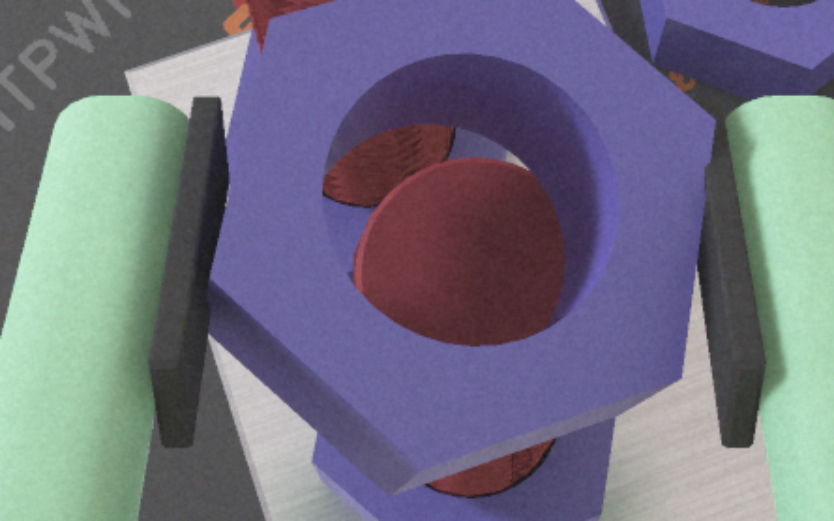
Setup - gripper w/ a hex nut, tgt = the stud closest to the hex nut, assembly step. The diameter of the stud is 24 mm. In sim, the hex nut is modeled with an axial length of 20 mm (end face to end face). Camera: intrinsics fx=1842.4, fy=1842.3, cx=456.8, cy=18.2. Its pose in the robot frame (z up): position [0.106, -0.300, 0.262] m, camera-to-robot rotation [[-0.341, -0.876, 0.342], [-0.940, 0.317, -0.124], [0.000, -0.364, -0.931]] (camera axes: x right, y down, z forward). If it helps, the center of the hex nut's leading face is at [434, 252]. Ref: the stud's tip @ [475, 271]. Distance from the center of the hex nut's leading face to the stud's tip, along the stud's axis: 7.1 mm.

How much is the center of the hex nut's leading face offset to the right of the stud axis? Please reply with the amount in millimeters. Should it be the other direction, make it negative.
-3.9

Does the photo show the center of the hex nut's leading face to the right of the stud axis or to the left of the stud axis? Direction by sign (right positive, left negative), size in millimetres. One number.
-3.9

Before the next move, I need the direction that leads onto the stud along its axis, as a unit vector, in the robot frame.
[0.00, 0.00, -1.00]

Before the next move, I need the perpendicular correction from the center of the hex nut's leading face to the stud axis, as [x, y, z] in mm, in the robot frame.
[-1.4, -3.6, 0.0]

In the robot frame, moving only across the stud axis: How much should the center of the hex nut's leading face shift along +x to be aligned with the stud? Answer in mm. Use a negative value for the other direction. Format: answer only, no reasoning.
-1.4

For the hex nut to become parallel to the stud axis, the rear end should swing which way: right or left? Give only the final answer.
Left

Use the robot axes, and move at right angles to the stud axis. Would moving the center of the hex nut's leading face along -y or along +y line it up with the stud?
-y

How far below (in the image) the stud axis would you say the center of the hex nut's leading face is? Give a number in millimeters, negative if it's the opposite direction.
-0.1

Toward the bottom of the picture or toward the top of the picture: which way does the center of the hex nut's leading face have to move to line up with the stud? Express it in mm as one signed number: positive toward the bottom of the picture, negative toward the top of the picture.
+0.1

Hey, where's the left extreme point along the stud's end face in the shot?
[361, 271]

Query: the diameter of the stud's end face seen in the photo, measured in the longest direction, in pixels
228 px

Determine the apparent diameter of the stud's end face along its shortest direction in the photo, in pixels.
222 px

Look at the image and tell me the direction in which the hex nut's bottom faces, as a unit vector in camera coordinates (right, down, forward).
[-0.16, 0.34, 0.92]

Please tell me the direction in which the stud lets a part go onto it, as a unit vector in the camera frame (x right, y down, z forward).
[0.00, 0.36, 0.93]

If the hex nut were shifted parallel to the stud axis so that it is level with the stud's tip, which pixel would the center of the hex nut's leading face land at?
[434, 270]
